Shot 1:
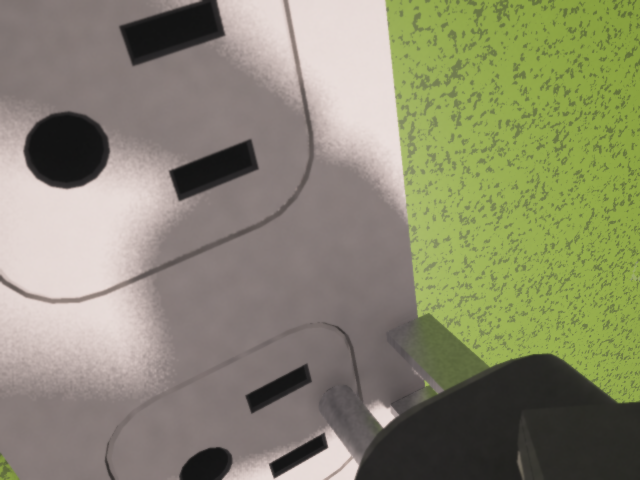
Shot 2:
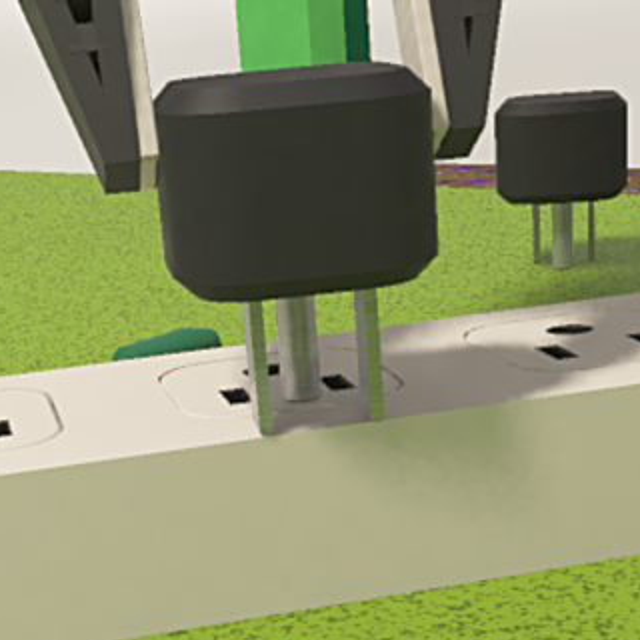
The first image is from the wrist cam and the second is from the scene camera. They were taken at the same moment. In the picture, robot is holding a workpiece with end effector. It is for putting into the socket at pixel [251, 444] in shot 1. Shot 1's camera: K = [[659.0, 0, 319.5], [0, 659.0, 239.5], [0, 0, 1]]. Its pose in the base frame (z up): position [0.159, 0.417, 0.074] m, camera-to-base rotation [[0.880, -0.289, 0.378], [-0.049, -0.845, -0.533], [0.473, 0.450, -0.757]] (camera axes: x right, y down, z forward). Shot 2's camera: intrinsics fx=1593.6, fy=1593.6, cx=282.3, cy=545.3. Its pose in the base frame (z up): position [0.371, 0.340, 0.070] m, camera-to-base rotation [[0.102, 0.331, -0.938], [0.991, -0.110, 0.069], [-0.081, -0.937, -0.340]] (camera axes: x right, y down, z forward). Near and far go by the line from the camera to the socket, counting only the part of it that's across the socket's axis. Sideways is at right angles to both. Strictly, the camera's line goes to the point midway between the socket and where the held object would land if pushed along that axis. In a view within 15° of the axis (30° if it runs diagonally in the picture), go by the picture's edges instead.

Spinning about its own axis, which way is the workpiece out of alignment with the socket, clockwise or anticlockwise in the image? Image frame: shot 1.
It's out clockwise.

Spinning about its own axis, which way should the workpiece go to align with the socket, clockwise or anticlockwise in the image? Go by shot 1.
It should go anticlockwise.

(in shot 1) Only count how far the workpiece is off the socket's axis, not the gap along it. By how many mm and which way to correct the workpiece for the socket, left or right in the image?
16.6 mm left
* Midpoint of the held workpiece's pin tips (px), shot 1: (373, 378)
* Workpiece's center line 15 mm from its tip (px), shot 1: (447, 462)
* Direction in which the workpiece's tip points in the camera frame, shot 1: [-0.47, -0.45, 0.76]
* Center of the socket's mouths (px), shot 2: (277, 380)
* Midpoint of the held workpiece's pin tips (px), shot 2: (310, 411)
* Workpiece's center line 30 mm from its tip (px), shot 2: (290, 148)
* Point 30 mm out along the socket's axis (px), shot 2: (256, 137)
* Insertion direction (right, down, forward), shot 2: [0.08, 0.94, 0.34]
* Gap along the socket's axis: 0.1 mm
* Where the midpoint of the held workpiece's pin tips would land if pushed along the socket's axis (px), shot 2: (310, 412)
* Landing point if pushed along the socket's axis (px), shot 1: (373, 377)
